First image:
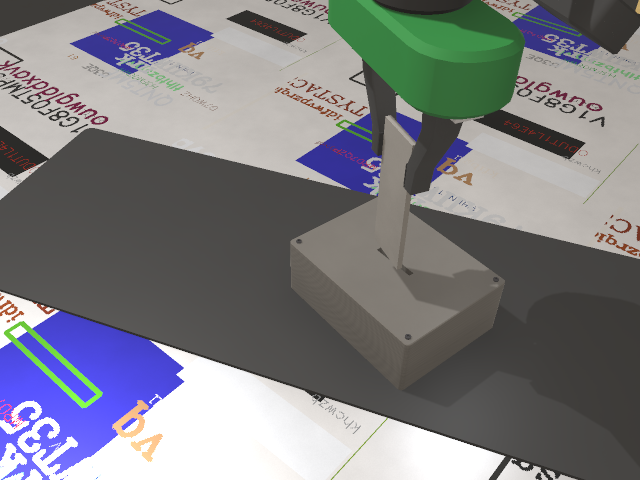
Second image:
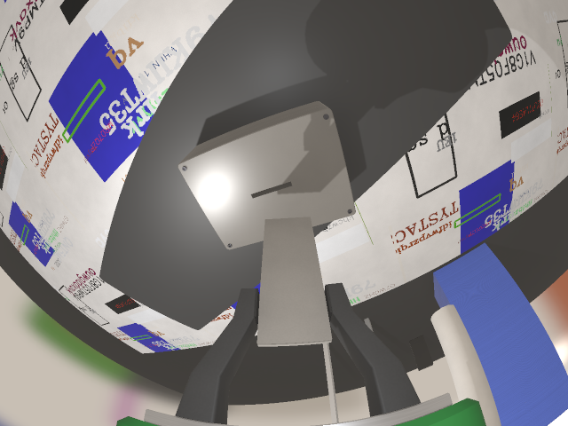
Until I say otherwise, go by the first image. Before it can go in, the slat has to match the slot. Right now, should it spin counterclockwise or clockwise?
counterclockwise
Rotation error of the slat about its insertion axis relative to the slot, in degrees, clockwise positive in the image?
+16
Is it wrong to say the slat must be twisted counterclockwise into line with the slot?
No
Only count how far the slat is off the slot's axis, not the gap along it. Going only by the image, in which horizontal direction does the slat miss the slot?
Leftward
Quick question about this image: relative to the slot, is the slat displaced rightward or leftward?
It's displaced leftward.
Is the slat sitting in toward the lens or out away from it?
in
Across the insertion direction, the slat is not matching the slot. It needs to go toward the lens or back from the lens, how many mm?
Back from the lens, 17.3 mm.
